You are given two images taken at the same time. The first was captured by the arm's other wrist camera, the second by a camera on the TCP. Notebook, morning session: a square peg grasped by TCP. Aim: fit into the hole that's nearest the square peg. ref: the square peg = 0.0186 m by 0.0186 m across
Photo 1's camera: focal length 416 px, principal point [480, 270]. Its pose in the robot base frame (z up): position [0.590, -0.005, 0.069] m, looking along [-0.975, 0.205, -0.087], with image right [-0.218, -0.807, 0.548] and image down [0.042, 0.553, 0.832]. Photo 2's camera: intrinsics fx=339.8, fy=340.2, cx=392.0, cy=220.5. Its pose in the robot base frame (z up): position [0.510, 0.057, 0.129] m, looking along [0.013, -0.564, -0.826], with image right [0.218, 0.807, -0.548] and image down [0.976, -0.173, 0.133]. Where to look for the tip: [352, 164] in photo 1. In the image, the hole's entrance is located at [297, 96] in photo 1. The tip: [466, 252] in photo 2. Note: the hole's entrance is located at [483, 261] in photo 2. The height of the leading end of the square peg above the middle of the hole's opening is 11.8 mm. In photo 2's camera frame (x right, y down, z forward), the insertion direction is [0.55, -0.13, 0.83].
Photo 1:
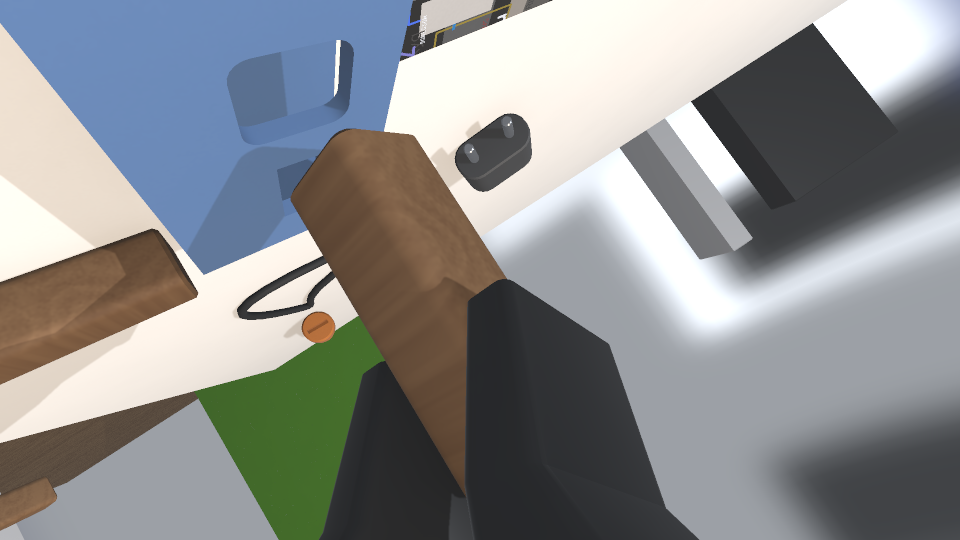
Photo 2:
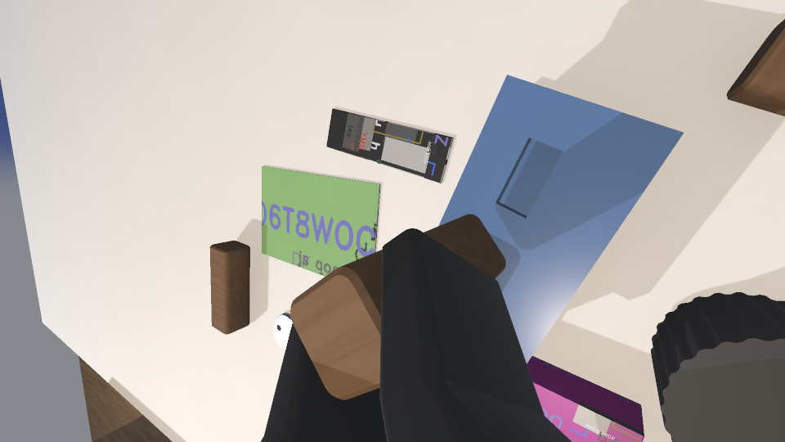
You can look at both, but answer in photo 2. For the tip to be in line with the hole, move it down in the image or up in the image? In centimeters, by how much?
down, 0.55 cm
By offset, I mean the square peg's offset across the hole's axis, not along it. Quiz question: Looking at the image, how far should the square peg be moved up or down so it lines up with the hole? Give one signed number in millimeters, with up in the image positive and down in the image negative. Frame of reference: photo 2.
-5.5 mm
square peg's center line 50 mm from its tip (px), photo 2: [361, 322]
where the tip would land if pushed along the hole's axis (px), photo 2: [480, 244]
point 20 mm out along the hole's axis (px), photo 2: [459, 278]
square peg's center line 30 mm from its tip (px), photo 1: [445, 314]
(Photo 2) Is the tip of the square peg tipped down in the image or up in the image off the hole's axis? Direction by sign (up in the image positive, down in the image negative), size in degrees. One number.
2
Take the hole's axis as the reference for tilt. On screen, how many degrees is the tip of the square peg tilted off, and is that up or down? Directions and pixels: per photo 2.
2°, up
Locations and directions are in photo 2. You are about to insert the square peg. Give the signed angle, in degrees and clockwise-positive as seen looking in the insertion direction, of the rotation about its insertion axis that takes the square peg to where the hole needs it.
-30°
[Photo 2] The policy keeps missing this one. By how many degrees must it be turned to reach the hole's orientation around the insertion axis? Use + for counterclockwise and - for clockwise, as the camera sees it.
30°
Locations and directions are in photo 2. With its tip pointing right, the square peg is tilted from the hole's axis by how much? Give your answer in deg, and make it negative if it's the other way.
-1
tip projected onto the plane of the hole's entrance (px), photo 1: [317, 109]
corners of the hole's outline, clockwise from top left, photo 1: [221, 64], [355, 35], [348, 117], [245, 150]
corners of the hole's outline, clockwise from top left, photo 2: [470, 221], [525, 252], [496, 302], [446, 269]
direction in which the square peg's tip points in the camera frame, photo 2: [0.54, -0.16, 0.83]
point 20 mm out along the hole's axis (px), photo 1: [362, 199]
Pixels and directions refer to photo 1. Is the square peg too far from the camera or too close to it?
Too far from the camera, by 5.4 mm.
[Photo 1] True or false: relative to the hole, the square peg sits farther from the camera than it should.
True
